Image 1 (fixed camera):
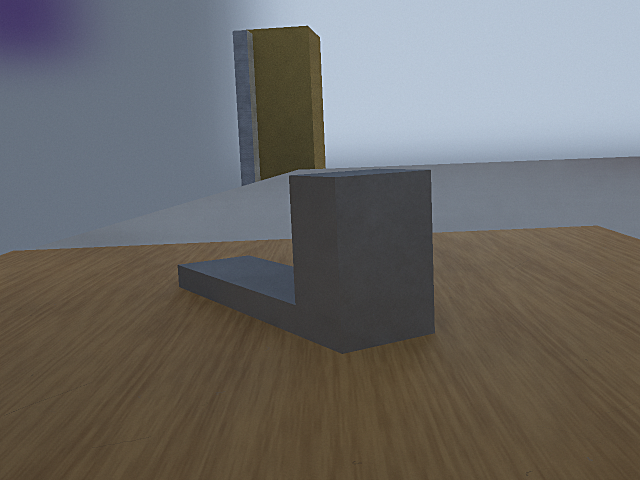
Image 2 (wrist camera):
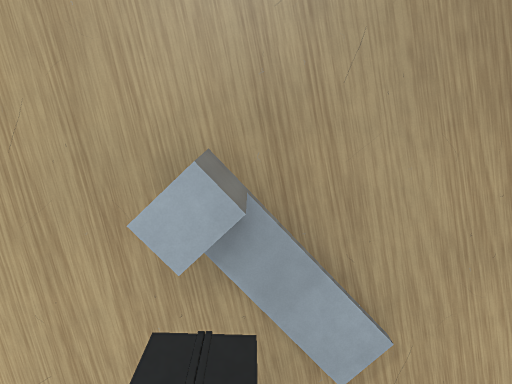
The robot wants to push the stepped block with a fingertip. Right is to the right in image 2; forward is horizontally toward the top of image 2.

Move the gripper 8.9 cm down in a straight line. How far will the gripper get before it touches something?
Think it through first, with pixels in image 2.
Path of the gripper's tip: [205, 354] to [225, 246]
Height above the table: 12.4 cm to 3.4 cm
After 6.7 cm, a finger hits the stepped block at [207, 249].
Answer: About 6.7 cm
